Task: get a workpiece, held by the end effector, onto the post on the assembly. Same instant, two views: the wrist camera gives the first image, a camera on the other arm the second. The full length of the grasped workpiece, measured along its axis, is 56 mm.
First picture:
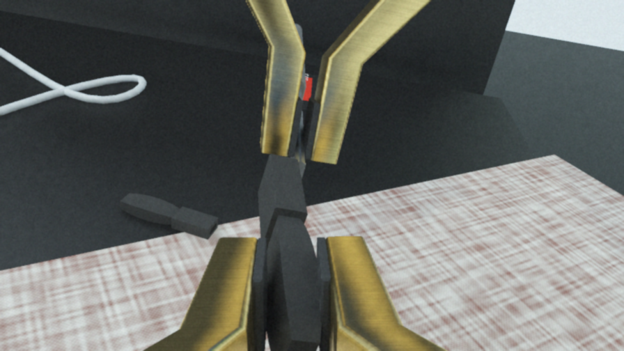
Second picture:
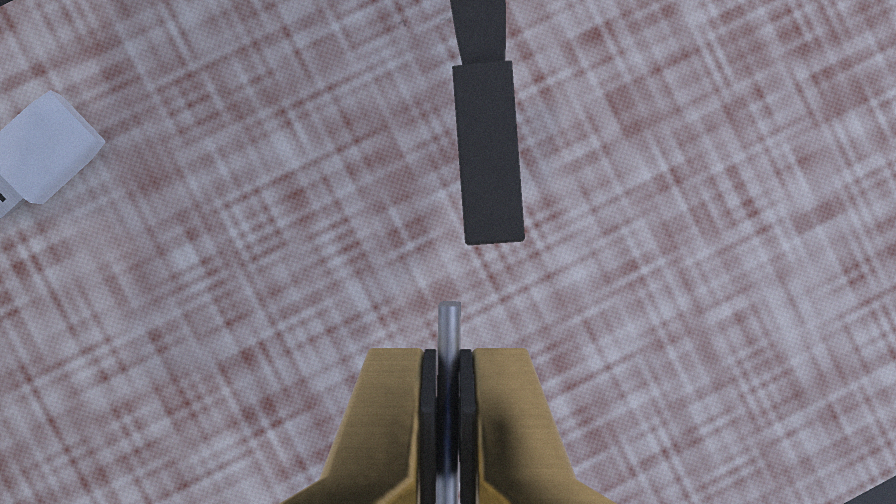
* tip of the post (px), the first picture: [297, 173]
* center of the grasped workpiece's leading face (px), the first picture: [277, 176]
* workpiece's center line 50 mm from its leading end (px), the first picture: [295, 330]
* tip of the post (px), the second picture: [449, 303]
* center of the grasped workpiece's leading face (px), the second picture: [496, 243]
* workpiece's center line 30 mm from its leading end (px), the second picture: [480, 18]
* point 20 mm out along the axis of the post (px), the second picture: [451, 158]
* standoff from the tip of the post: 8 mm
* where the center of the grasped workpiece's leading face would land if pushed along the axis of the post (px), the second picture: [495, 306]
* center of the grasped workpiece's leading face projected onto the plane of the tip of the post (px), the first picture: [278, 160]
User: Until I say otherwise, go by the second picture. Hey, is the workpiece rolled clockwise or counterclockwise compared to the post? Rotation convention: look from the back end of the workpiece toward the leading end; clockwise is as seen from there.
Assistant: clockwise
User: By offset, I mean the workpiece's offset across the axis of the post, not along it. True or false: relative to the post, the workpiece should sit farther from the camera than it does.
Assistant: True
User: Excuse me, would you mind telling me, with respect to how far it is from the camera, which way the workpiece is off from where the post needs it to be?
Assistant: Too near the camera
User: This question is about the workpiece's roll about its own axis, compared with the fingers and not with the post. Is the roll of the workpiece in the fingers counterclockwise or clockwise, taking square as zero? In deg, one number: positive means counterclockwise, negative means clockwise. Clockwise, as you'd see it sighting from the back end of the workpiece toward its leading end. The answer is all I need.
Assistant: -16
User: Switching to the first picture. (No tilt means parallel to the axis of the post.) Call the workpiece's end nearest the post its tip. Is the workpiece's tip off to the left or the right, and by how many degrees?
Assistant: The left, 5°
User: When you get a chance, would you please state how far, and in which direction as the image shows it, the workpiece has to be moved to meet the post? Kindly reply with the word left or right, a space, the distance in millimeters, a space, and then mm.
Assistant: right 5 mm
